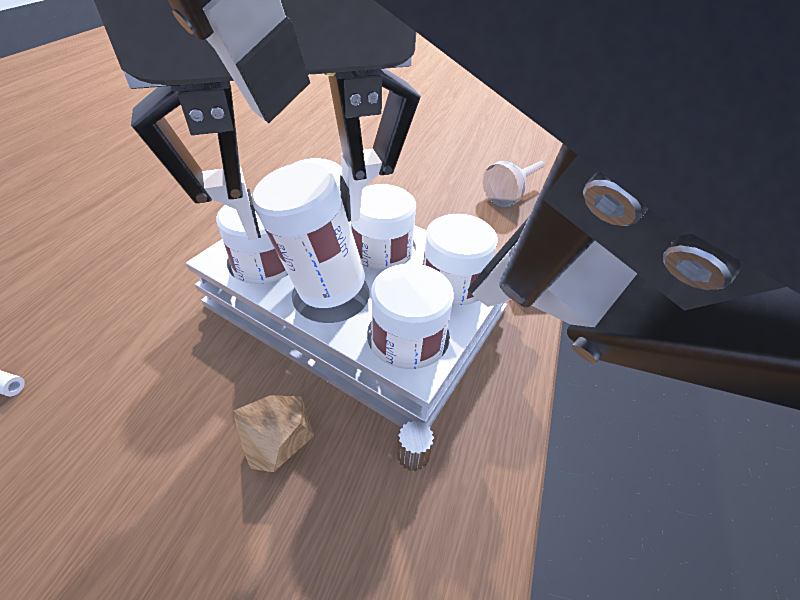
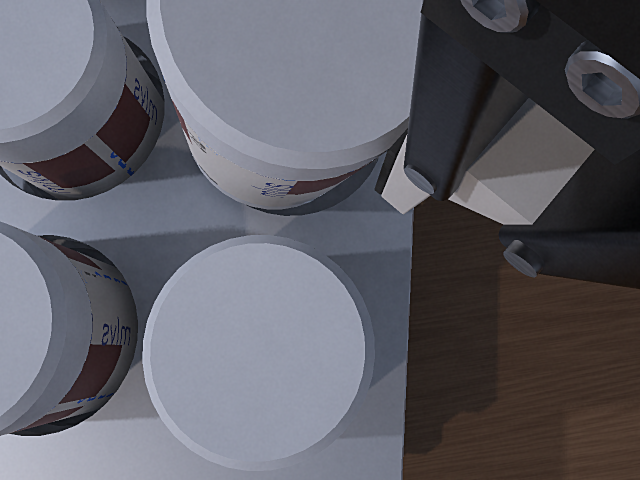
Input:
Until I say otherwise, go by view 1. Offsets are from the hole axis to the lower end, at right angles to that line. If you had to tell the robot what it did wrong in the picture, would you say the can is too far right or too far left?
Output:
I'd say it's too far right.

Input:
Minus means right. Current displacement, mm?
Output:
-1.4 mm

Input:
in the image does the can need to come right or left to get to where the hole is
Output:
left

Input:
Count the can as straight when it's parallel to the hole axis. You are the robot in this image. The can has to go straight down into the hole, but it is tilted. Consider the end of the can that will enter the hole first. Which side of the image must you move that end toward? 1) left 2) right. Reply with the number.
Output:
1

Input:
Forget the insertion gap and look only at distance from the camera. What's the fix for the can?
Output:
Move it toward the camera.

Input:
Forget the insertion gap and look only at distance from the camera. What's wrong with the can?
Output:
Too far from the camera.
